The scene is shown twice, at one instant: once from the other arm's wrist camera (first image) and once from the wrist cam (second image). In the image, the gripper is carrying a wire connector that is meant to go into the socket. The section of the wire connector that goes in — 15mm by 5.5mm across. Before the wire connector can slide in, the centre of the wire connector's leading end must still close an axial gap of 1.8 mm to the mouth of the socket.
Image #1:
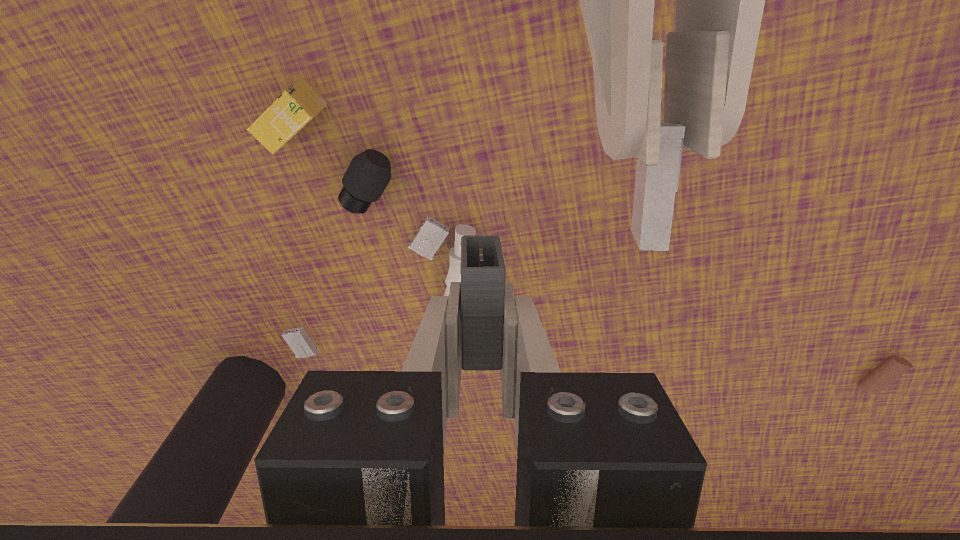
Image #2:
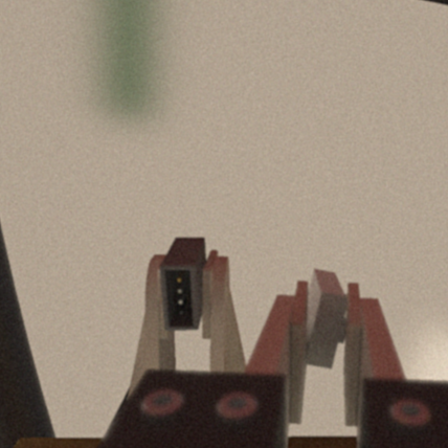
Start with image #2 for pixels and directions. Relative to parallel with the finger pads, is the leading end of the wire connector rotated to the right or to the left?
left
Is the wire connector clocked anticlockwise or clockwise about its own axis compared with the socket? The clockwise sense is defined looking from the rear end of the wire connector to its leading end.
clockwise
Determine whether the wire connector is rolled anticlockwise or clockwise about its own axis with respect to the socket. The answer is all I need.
clockwise
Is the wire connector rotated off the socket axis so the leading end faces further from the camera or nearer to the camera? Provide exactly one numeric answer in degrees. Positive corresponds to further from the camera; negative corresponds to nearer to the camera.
6
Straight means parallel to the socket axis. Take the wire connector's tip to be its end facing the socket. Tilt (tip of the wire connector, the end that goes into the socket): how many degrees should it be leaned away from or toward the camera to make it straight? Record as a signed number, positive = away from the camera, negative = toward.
-6°
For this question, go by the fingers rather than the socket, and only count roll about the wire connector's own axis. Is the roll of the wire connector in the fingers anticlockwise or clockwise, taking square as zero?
clockwise
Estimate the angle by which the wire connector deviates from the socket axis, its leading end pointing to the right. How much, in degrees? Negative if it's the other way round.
1
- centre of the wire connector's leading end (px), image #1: (648, 241)
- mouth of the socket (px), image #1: (481, 250)
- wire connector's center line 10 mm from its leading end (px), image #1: (653, 193)
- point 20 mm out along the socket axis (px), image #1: (482, 154)
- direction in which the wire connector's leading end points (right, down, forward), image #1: [0.01, 0.95, 0.32]
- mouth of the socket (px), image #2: (179, 299)
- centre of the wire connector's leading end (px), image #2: (317, 298)
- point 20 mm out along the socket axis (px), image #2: (164, 336)
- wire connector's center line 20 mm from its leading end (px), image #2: (325, 325)
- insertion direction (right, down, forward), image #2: [-0.09, -0.34, 0.94]
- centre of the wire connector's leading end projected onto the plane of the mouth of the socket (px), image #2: (317, 295)
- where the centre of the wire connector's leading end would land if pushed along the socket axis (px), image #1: (647, 248)
